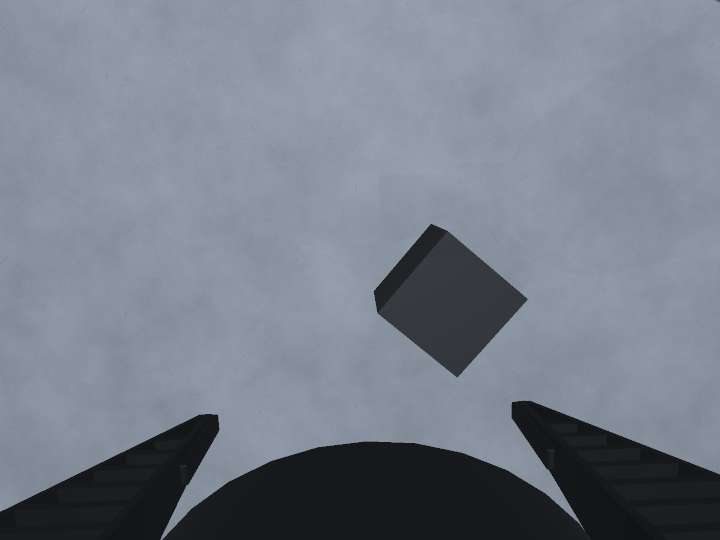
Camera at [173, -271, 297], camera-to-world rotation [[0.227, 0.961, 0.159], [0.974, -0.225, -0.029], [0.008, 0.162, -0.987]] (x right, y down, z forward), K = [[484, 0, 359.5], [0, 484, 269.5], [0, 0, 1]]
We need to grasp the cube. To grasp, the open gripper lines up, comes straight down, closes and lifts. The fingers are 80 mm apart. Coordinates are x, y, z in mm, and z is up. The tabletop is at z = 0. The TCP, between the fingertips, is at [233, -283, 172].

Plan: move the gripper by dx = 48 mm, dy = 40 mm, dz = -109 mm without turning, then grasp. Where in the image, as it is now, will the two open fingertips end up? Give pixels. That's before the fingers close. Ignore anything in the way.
[379, 390] and [536, 383]

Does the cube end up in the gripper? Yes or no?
No

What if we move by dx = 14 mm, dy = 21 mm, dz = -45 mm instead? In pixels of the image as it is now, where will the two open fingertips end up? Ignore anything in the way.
[317, 387] and [534, 378]

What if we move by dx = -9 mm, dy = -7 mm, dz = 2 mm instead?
[180, 401] and [480, 389]

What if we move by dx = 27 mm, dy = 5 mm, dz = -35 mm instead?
[280, 442] and [507, 433]

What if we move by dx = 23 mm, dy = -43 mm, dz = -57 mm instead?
[170, 429] and [369, 420]
